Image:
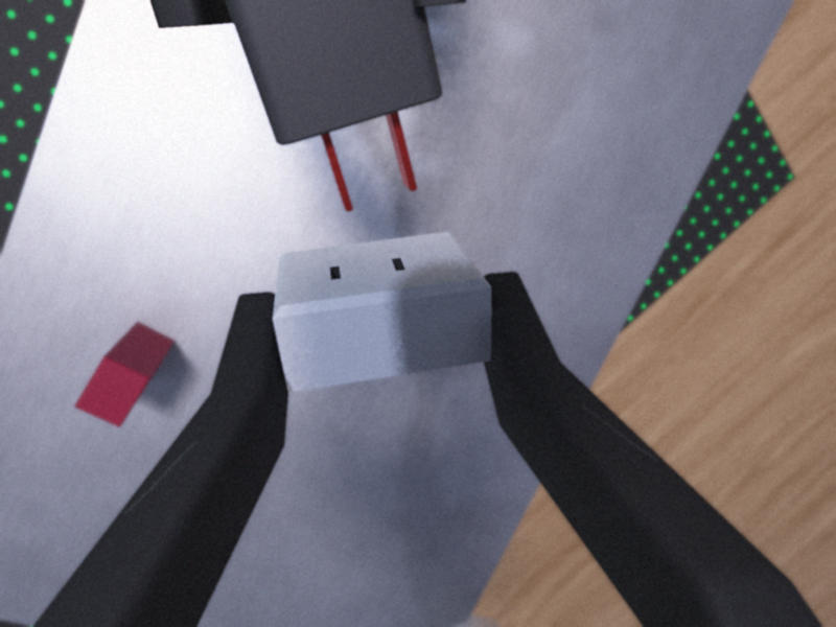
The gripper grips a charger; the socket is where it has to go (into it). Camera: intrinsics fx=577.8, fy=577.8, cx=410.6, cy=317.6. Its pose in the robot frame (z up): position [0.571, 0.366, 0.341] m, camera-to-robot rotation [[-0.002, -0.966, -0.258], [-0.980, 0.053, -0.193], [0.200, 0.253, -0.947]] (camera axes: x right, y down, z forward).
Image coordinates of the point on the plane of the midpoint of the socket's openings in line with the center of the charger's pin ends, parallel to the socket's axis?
(386,262)
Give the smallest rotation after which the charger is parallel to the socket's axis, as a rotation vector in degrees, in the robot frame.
[2, 0, -10]
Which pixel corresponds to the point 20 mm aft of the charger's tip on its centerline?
(348,90)
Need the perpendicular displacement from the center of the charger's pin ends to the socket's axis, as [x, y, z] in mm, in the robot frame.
[-0.9, 4.2, 1.7]
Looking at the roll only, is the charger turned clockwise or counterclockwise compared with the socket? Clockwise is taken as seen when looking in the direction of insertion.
Counterclockwise
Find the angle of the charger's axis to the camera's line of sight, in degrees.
74
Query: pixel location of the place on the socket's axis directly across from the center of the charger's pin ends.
(358,203)
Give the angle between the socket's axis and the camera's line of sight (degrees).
68
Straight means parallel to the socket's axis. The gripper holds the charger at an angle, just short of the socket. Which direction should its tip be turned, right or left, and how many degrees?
Left, 10 degrees
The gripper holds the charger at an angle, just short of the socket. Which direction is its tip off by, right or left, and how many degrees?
Right, 10 degrees
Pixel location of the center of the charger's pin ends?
(379,197)
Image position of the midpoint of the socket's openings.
(366,268)
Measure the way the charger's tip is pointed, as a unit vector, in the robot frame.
[-0.94, -0.29, -0.19]
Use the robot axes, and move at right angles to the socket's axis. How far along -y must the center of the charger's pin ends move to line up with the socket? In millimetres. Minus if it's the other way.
-4.2
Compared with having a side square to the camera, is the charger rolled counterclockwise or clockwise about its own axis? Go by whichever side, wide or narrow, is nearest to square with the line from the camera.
Counterclockwise
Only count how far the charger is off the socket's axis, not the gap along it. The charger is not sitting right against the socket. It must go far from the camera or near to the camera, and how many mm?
Near to the camera, by 2.3 mm.
